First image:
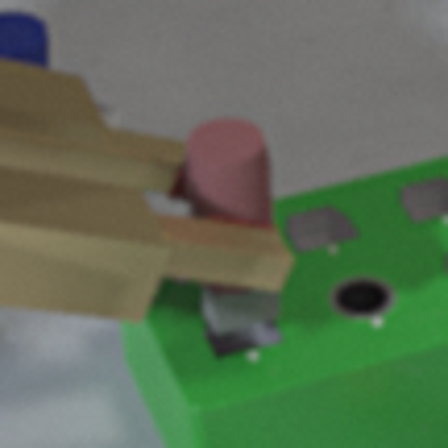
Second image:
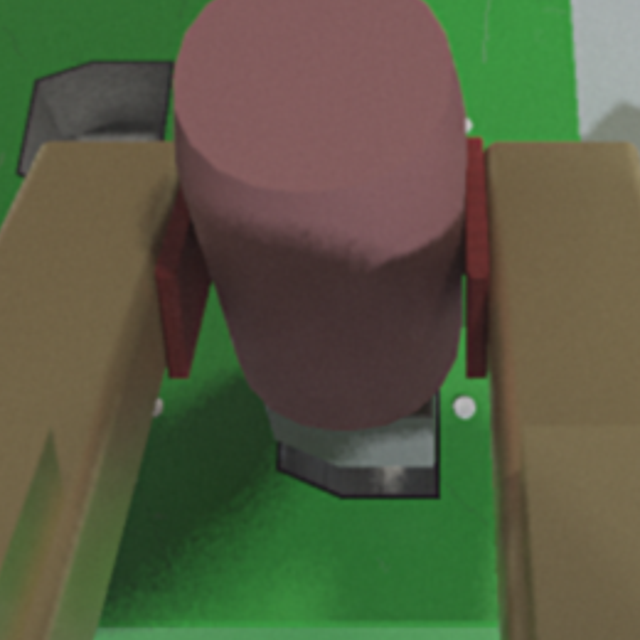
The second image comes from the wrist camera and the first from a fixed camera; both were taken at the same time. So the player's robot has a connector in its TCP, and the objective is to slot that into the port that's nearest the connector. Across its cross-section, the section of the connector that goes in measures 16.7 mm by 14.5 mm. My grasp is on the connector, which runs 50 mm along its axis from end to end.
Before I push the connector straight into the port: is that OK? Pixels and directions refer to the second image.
Yes. It's lined up and straight, so slide it straight in.
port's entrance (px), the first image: (240, 330)
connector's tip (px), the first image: (238, 308)
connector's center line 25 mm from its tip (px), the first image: (232, 228)
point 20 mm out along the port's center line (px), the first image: (235, 268)
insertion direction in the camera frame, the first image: [0.00, 0.70, 0.72]
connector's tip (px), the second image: (356, 379)
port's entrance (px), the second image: (360, 408)
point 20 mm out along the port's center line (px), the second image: (348, 323)
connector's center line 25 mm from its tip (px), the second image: (339, 256)
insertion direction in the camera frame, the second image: [0.00, 0.55, 0.83]
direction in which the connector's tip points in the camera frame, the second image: [0.00, 0.56, 0.83]
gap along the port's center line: 0.7 cm
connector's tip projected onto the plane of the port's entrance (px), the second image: (360, 408)
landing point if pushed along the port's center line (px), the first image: (240, 331)

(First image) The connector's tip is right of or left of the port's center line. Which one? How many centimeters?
0.0 cm

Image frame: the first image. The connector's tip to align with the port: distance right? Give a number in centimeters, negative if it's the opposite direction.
0.0
